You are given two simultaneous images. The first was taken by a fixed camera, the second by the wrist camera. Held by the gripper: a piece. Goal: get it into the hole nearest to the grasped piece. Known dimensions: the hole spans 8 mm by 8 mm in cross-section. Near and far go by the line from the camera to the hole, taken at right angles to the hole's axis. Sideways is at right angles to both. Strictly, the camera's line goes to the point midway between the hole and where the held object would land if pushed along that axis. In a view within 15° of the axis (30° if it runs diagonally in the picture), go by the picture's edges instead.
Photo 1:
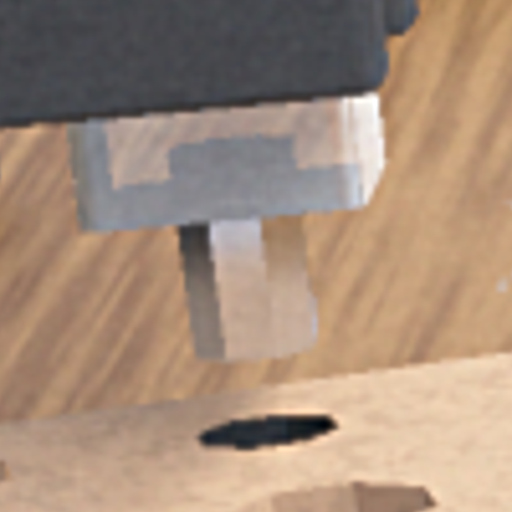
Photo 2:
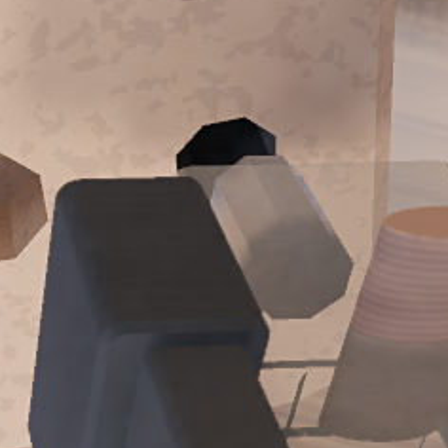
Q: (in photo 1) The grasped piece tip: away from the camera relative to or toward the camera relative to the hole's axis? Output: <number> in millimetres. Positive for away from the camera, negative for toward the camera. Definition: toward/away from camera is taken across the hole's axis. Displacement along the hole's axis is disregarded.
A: 1.2

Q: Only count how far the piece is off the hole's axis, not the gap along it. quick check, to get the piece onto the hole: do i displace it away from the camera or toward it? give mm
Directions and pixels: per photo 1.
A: toward the camera, 1.2 mm

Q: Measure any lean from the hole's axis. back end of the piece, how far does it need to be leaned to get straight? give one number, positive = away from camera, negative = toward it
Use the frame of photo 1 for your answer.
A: -3°

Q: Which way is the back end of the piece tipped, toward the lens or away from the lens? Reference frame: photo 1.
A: Away from the lens

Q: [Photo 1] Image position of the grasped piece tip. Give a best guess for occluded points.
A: (257, 350)

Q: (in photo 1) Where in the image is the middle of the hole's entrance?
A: (268, 431)

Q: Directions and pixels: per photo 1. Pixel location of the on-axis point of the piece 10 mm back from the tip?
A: (235, 179)

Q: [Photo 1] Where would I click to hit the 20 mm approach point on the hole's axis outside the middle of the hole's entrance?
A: (223, 90)

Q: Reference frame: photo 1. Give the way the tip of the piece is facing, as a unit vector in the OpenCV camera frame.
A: [0.08, 0.96, 0.28]

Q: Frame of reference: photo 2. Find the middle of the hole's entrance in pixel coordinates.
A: (226, 163)

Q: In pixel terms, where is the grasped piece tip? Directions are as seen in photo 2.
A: (254, 191)

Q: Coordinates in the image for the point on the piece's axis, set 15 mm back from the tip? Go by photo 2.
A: (314, 306)

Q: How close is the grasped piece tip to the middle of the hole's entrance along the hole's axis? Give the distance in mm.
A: 4.5 mm

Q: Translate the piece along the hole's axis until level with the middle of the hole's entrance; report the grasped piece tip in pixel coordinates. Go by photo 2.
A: (241, 161)

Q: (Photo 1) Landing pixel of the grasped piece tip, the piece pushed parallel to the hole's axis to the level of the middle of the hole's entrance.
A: (267, 426)

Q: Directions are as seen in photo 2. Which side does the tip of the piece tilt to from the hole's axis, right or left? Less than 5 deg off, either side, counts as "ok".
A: ok
